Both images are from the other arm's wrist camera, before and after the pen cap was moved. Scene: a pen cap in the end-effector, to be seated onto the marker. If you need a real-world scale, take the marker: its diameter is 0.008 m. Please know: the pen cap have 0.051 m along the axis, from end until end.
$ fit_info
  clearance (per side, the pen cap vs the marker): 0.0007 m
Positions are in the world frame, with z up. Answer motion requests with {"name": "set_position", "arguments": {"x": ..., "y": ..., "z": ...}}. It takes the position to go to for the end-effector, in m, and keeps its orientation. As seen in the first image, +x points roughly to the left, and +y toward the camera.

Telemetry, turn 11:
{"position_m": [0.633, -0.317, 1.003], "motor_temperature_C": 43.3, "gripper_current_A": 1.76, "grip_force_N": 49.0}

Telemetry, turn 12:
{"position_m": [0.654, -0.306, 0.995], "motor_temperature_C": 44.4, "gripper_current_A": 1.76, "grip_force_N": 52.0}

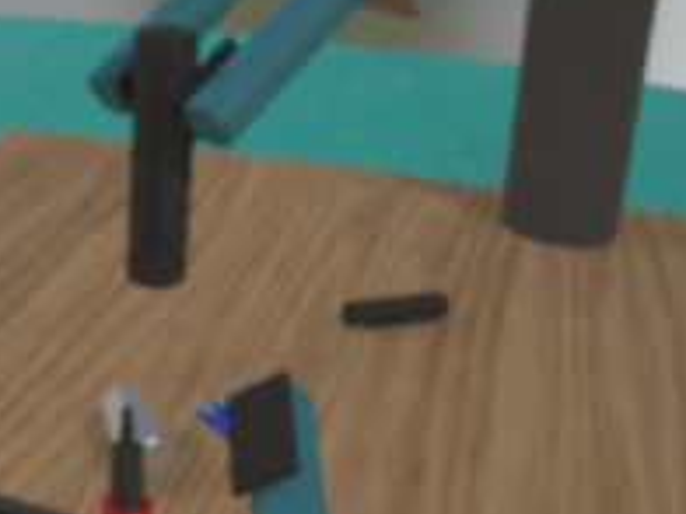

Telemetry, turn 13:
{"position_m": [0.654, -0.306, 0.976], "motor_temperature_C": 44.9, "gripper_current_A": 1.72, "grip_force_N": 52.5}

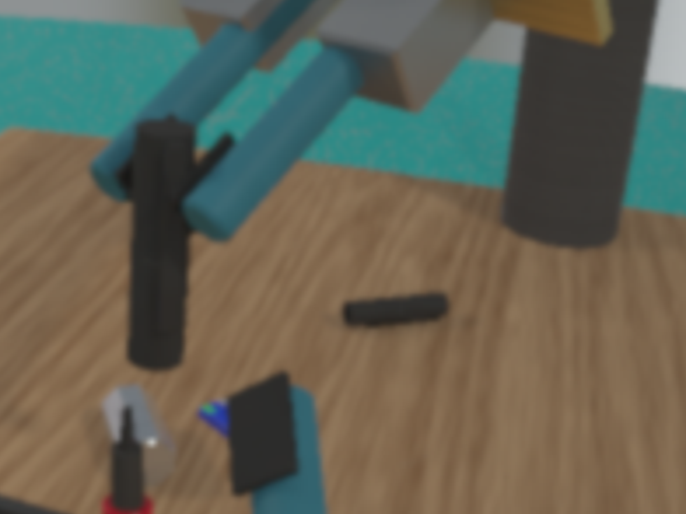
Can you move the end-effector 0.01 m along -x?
{"name": "set_position", "arguments": {"x": 0.644, "y": -0.306, "z": 0.976}}
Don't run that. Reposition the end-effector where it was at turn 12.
{"name": "set_position", "arguments": {"x": 0.654, "y": -0.306, "z": 0.995}}
